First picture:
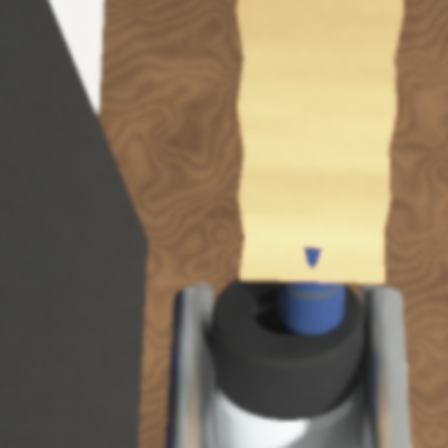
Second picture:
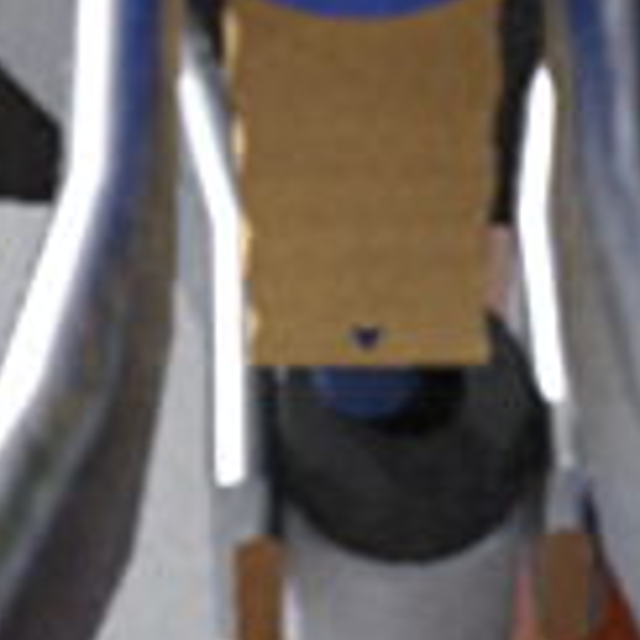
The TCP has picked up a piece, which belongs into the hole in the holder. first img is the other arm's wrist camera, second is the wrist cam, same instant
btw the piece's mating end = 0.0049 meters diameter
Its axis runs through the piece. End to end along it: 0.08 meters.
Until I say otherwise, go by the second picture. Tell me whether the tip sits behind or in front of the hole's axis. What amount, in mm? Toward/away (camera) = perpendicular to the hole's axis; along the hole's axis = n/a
0.5 mm behind
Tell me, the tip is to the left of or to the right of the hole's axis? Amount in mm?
1.8 mm left
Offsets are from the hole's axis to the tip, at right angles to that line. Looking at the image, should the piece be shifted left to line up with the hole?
No
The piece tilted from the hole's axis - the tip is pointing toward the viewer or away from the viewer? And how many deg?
2 degrees away
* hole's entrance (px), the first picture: (287,310)
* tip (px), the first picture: (310,313)
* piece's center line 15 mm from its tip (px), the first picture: (315,149)
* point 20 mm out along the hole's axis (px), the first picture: (287,91)
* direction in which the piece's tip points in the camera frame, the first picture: [-0.01, 0.75, 0.66]
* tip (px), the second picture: (367,371)
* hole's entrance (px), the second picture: (407,385)
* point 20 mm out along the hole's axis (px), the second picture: (414,132)
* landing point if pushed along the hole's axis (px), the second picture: (367,374)
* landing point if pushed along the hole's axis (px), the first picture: (310,316)
